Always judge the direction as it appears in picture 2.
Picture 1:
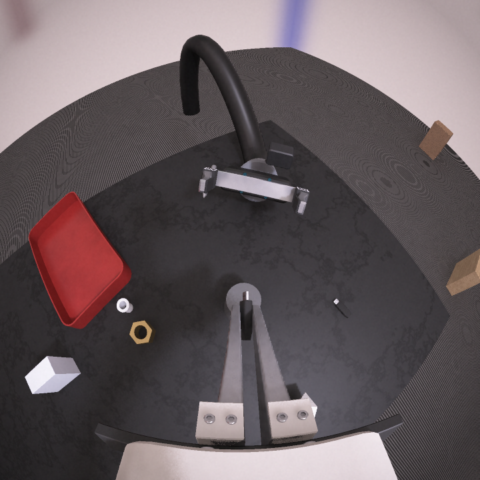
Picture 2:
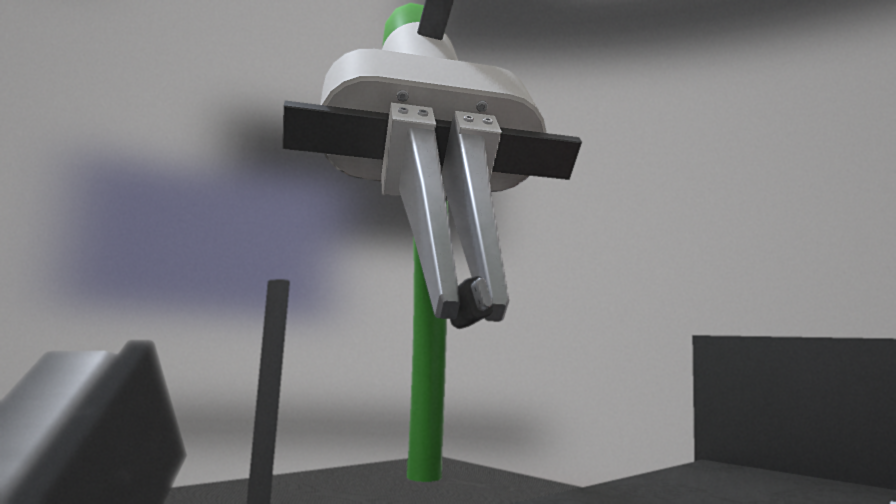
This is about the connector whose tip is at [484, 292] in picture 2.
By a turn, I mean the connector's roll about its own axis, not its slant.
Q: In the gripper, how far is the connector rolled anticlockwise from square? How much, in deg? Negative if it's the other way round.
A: 19

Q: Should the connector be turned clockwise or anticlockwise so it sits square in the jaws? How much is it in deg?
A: clockwise, 19°
